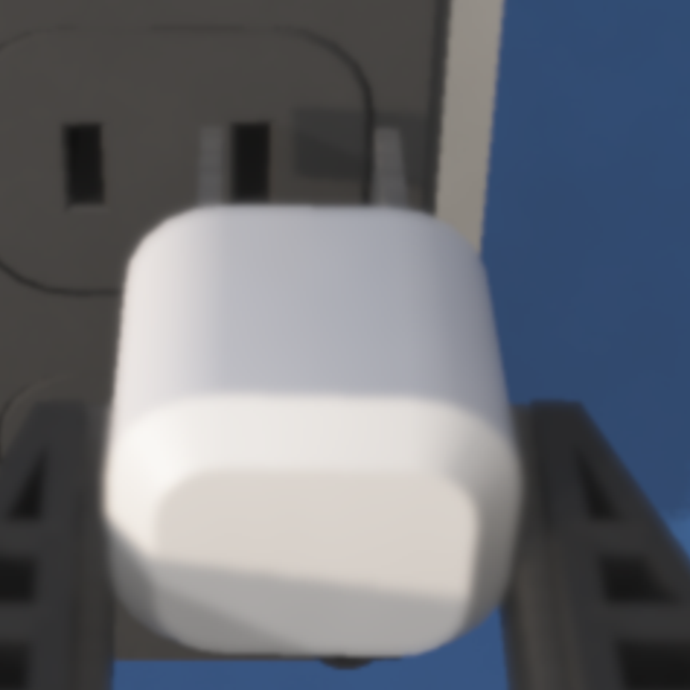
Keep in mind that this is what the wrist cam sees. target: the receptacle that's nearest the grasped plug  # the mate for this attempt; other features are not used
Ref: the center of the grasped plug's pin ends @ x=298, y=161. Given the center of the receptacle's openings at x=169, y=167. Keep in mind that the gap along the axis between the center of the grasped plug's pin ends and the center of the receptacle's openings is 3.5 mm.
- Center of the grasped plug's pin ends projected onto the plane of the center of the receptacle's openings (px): x=296, y=135

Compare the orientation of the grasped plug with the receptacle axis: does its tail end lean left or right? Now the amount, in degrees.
Left, 1°

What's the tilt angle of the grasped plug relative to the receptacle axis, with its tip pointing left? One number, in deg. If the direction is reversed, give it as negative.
-1

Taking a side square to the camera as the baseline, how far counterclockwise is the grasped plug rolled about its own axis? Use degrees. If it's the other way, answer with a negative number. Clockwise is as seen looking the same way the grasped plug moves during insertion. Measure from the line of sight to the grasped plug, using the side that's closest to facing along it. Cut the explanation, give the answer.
-3

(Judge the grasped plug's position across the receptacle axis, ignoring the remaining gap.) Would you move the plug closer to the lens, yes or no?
No

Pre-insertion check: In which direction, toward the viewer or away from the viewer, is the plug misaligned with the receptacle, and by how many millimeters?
Toward the viewer, 3 mm
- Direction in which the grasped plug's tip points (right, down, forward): [0.03, -0.55, 0.84]
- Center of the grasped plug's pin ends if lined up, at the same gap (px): x=168, y=194

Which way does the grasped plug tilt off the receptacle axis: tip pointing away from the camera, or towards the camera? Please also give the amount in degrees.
Away, 2°

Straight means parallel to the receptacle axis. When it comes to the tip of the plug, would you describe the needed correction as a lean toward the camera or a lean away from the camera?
Toward

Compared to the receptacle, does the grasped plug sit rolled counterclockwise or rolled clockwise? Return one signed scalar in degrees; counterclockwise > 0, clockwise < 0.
-1
